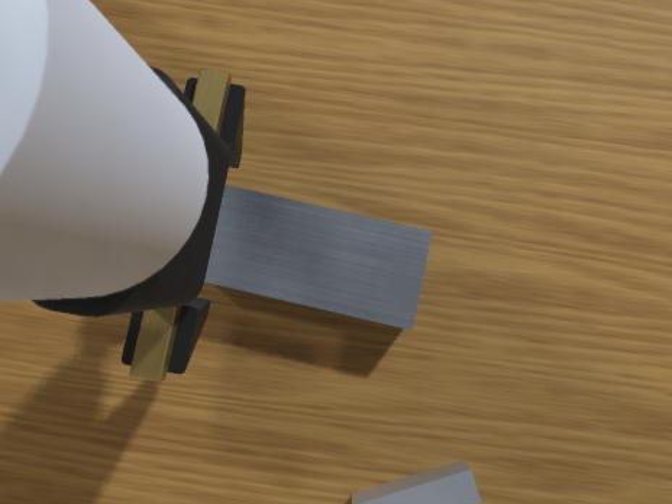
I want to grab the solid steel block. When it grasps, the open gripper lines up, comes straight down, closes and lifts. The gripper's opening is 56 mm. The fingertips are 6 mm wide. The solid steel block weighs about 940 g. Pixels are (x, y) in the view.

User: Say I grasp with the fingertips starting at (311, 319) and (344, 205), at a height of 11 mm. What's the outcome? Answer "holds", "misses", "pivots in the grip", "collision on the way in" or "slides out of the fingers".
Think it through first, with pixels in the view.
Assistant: Way in: clear.
The fingers overlap it by 16 mm from their tips.
Width at the pads: 44 mm
Once gripped, the pads press on it head-on.
Weight: about 940 g
Center of mass: (315, 256), 6 mm horizontally from the middle of where it's gripped
The pads can hold that.
Answer: holds
